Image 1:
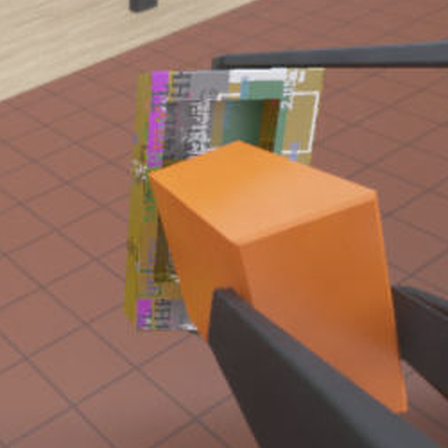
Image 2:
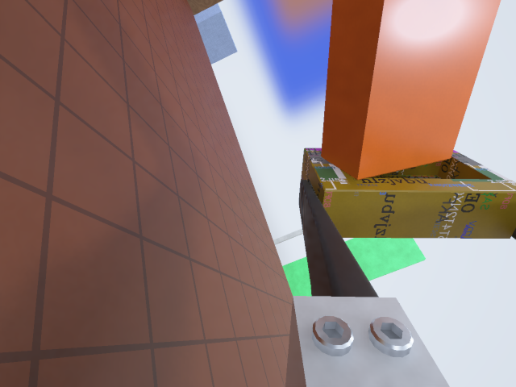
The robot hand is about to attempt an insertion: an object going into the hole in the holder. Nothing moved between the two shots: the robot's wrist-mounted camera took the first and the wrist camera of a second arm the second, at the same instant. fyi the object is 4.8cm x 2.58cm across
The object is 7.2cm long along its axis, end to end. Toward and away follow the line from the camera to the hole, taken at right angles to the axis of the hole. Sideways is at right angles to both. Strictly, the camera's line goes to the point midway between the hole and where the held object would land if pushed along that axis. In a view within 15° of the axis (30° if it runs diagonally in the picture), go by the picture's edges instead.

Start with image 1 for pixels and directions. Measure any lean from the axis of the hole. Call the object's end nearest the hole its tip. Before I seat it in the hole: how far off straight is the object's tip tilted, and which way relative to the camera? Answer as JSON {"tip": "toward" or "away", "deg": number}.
{"tip": "toward", "deg": 3}

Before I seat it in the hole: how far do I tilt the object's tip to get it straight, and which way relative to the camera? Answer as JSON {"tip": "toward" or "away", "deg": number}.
{"tip": "away", "deg": 3}

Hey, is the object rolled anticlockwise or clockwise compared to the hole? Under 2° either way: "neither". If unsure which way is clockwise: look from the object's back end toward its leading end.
anticlockwise

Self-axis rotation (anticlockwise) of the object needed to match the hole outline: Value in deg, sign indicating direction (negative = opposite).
-20

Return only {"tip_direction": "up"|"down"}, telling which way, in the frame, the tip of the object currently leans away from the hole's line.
{"tip_direction": "up"}

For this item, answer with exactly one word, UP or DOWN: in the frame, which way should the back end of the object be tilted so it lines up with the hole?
UP

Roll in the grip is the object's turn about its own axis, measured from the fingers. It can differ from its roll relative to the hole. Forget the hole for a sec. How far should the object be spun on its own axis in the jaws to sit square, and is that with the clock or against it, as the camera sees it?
20 degrees with the clock

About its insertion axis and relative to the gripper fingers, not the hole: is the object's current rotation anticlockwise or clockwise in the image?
anticlockwise
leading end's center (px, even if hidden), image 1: (211, 233)
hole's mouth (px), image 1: (213, 196)
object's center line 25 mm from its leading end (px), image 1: (241, 259)
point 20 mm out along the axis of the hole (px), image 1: (235, 207)
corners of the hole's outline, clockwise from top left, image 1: (166, 101), (280, 98), (256, 282), (153, 283)
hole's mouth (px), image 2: (406, 163)
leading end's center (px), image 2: (383, 159)
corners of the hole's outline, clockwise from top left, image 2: (337, 151), (445, 152), (492, 179), (358, 177)
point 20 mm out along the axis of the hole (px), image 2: (419, 118)
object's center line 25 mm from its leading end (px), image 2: (394, 100)
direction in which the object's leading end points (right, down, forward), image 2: [0.04, 0.87, 0.49]
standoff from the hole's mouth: 0.21 cm
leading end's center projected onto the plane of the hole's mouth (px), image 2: (382, 163)
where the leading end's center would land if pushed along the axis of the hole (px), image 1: (209, 232)

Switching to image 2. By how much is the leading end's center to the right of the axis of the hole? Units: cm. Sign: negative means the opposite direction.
-0.96

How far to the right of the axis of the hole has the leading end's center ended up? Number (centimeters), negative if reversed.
-0.96
